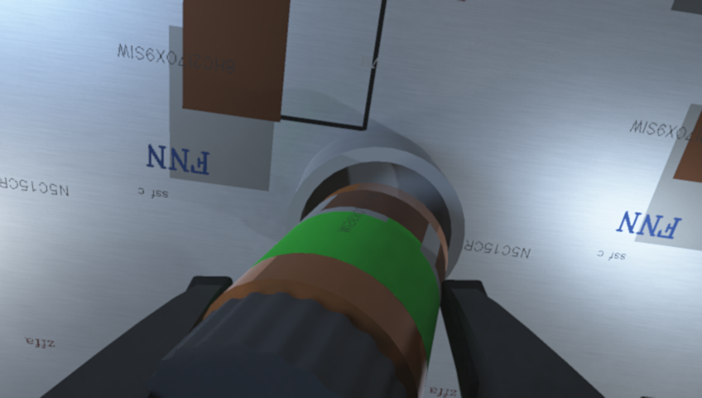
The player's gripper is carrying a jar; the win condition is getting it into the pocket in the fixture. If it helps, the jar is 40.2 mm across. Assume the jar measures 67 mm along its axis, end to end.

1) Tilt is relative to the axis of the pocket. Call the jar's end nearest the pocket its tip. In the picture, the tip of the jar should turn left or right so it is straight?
left
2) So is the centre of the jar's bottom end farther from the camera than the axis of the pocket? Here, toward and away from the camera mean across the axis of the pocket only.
Yes
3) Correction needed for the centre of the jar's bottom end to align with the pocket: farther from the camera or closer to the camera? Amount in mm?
1.6 mm closer
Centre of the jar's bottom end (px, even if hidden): (376, 248)
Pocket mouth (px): (374, 235)
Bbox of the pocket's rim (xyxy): [298, 161, 451, 300]
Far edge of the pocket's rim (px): (382, 300)
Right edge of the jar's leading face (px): (440, 249)
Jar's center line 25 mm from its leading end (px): (349, 295)
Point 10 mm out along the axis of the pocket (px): (376, 250)
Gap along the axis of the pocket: 5.4 mm
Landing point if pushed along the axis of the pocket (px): (375, 240)
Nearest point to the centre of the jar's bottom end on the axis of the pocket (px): (375, 243)
